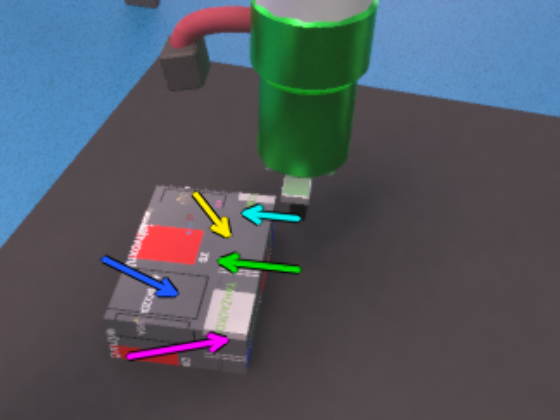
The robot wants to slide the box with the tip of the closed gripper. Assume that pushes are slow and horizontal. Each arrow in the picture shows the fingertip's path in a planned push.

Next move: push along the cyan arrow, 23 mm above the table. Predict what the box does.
It slides, and turns counterclockwise by about 15° (seen from above).
